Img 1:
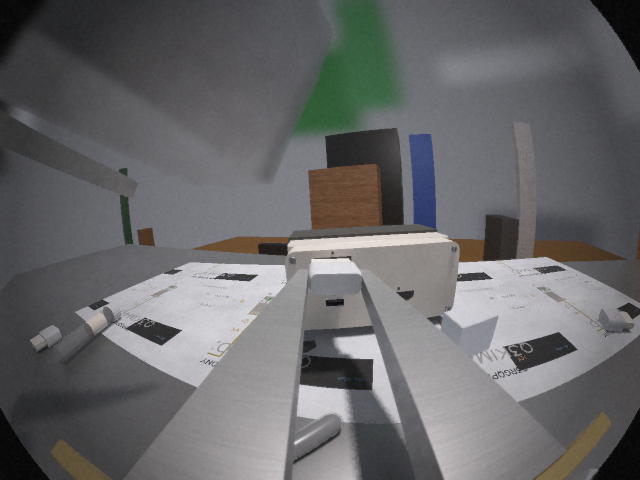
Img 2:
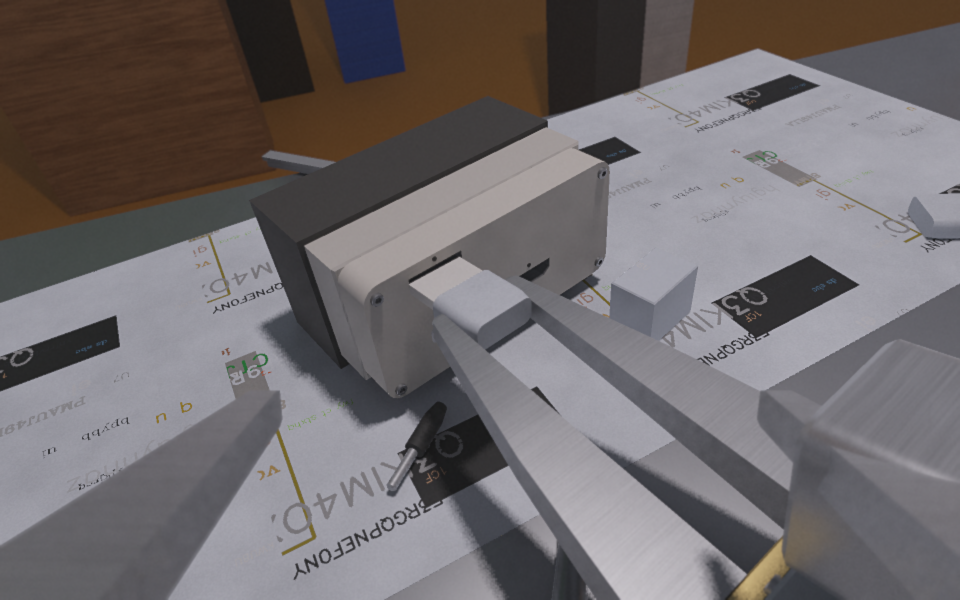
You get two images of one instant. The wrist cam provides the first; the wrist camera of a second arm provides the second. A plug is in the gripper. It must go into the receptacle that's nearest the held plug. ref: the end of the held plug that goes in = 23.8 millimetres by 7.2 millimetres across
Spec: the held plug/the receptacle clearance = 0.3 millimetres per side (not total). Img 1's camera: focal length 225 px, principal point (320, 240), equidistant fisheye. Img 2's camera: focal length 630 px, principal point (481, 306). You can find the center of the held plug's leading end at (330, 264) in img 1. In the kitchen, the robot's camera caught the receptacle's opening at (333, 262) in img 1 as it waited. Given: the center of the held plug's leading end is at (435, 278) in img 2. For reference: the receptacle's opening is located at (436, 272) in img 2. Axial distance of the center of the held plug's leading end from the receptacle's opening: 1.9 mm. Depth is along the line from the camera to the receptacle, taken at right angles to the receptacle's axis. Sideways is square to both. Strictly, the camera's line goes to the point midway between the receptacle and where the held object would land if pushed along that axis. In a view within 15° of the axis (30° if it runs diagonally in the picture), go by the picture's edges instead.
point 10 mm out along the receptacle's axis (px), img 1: (333, 267)
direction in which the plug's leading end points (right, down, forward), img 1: [-0.04, -0.15, 0.99]
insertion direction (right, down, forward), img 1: [0.01, -0.18, 0.98]
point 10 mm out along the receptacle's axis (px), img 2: (452, 284)
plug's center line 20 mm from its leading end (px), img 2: (470, 301)
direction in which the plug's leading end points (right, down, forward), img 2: [-0.66, -0.43, 0.61]
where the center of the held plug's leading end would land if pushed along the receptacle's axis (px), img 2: (432, 275)
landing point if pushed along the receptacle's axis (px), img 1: (330, 263)
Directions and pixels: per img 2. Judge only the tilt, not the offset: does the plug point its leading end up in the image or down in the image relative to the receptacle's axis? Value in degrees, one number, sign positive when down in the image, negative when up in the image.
3
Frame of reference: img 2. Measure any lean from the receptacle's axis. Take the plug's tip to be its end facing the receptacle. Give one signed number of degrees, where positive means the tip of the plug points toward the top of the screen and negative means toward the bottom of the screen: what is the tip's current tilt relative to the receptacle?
-3
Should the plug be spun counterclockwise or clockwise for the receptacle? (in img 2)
Counterclockwise
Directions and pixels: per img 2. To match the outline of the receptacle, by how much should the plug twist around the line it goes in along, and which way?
Anticlockwise, 3°.
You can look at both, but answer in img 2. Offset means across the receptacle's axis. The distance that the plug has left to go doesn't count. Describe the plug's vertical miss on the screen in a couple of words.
Too far down
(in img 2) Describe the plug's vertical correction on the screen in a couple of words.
Move it up
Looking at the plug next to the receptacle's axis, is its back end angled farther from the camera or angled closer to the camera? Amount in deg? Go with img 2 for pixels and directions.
0 degrees
